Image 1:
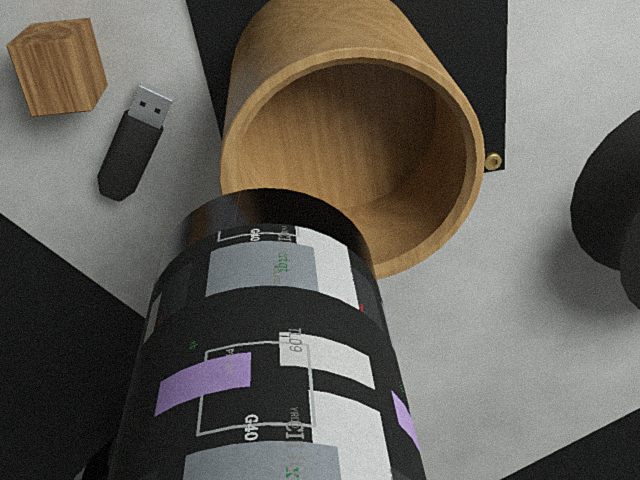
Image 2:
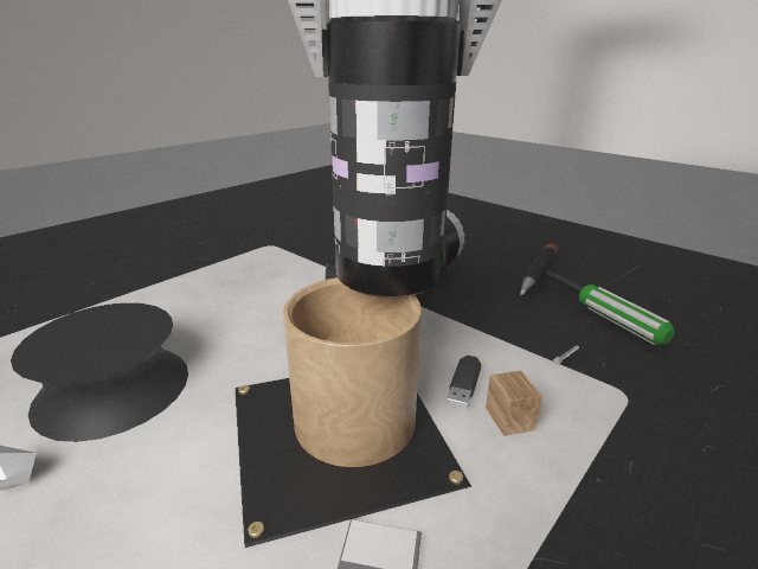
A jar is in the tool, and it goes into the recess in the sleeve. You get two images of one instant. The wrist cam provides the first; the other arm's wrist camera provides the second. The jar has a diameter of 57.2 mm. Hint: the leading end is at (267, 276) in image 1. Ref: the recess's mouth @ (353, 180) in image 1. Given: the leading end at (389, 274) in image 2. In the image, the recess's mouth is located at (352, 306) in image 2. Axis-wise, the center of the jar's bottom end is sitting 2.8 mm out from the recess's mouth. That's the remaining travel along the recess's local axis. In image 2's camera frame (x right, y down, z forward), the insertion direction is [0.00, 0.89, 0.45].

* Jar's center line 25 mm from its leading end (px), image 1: (267, 340)
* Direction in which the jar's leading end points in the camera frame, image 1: [-0.07, -0.54, 0.84]
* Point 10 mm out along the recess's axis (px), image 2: (352, 288)
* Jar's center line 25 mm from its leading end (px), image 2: (389, 231)
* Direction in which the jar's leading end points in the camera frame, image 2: [0.00, 0.89, 0.45]
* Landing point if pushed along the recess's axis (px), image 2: (388, 278)
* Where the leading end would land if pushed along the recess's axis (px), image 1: (267, 270)

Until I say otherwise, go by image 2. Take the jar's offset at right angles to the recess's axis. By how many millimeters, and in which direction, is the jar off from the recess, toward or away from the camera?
30.2 mm away from the camera

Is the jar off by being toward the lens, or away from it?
Away from the lens, 30.2 mm.

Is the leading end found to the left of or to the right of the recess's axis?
Right

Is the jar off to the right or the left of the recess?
It's off to the right.

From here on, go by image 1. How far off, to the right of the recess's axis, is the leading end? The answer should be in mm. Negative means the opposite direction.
-25.1

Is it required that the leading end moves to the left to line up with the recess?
No
